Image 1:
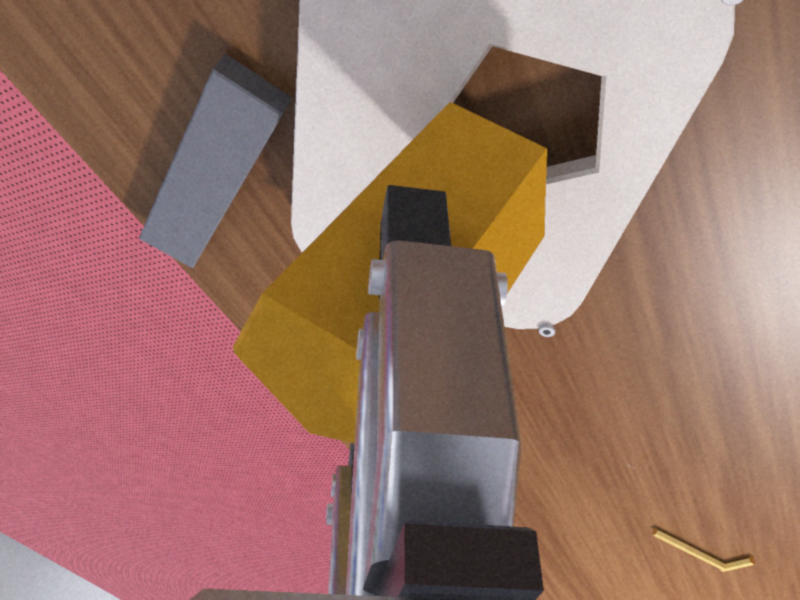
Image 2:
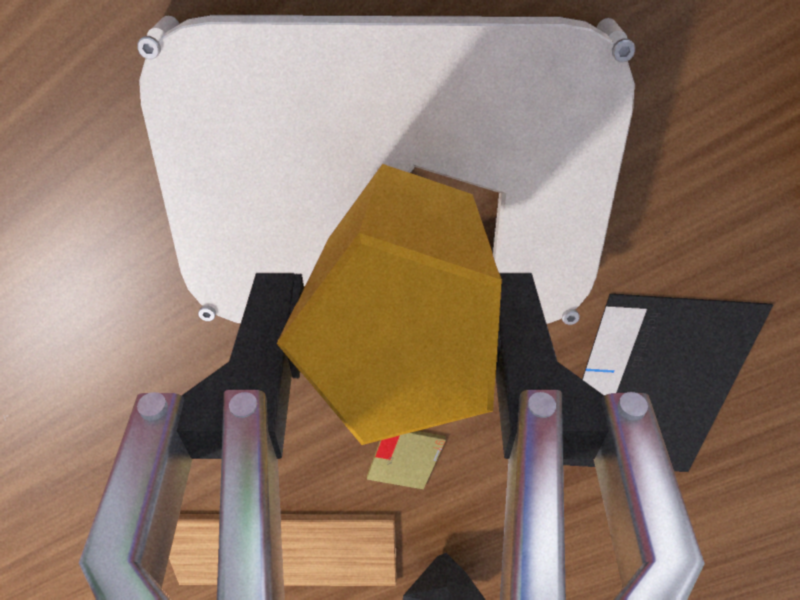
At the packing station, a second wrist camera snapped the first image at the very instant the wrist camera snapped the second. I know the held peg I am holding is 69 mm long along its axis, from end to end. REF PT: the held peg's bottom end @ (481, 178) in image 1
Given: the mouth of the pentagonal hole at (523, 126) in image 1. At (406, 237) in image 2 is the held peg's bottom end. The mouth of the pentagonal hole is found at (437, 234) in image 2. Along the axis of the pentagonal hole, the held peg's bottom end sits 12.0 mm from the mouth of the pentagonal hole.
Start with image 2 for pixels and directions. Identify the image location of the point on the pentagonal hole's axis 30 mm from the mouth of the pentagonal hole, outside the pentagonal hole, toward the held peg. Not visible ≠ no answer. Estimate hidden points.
(440, 299)

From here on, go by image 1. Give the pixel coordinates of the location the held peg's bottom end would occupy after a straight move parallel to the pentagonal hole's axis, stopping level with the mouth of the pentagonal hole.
(489, 147)

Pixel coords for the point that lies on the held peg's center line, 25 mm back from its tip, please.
(431, 240)

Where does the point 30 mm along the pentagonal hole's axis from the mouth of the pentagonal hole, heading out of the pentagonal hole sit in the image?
(507, 209)

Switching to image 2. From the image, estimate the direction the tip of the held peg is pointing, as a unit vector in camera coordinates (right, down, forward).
[0.03, -0.35, 0.94]

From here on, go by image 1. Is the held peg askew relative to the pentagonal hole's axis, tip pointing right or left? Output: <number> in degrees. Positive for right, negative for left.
17

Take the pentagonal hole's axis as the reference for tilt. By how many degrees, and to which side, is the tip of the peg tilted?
17° to the right

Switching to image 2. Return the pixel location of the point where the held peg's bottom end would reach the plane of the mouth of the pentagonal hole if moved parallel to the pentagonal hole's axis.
(407, 214)

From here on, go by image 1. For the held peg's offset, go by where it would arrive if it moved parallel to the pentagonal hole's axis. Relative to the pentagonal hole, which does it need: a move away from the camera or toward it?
toward

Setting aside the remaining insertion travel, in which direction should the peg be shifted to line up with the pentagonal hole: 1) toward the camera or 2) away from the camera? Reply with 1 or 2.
1

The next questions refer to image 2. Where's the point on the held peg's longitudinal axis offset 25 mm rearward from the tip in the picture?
(404, 267)

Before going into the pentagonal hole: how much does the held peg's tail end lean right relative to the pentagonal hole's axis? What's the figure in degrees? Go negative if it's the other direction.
0

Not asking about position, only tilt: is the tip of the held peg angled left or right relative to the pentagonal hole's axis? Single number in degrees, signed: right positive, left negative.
0
